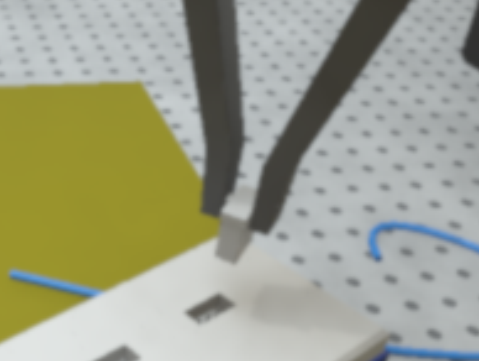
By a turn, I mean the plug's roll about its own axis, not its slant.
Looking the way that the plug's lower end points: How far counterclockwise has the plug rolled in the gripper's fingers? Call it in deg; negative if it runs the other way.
0.6

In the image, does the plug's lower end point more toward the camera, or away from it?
away
